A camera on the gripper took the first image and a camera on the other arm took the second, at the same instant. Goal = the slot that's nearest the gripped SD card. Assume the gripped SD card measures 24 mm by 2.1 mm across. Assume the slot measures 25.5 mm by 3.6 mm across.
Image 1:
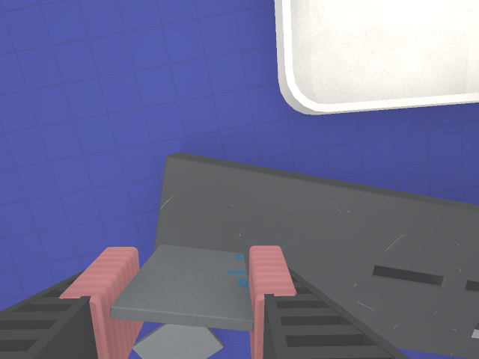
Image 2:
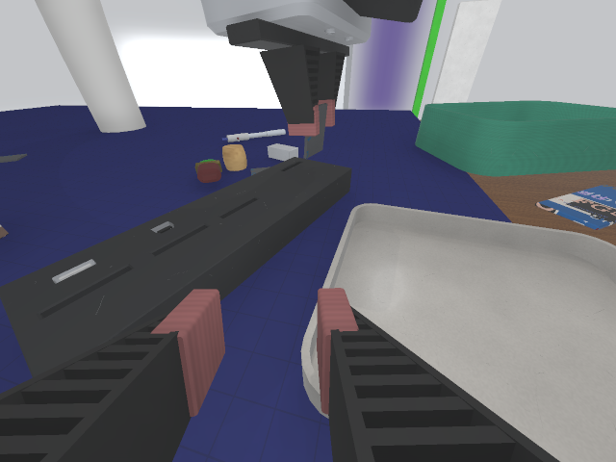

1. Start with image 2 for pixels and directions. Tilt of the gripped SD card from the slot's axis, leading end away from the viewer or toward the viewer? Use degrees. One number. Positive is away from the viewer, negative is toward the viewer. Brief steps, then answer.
If it were straight, the gripped SD card would be seen about 74° from end-on
It's seen about 70° from end-on
Its back end leans 74 - 70 = 4° toward the viewer, so its leading end points away from the viewer
So: 4
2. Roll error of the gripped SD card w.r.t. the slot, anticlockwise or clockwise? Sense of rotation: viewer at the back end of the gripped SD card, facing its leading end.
anticlockwise
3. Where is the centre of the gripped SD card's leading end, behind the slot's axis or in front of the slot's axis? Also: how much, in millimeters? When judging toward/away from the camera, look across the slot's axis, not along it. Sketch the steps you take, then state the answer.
Image 2: leading end at (313, 154), slot at (292, 165)
Image 1: leading end at (201, 252), slot at (207, 287)
Let g be the gap along the axis, d the offset away from image 2's camera, and s the offset to the right in image 2
s ≈ 16.7 mm
In image 2 it looks 7.6 mm out along the axis: 0.94 g + 0.33 d - 0.02 s = 7.6
In image 1 it looks -3.4 mm across the axis (right is positive): -0.81 d - 0.58 s = -3.4
Solving: g = 11.2 mm, d = -7.8 mm
So: in front, 7.8 mm
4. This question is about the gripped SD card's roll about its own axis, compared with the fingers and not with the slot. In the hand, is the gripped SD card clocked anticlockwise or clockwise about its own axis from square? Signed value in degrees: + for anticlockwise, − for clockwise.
-8
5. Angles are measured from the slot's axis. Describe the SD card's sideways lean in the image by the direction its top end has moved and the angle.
Right, 5°
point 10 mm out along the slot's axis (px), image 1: (204, 306)
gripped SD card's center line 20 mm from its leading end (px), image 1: (192, 285)
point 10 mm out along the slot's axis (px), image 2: (291, 153)
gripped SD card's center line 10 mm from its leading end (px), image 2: (314, 140)
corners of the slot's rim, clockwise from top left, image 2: (280, 170), (299, 160), (303, 161), (283, 171)
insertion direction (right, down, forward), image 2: [0.02, 0.81, 0.58]
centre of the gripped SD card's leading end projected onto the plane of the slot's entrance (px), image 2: (313, 168)
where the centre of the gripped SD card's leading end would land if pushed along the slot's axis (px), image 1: (205, 237)
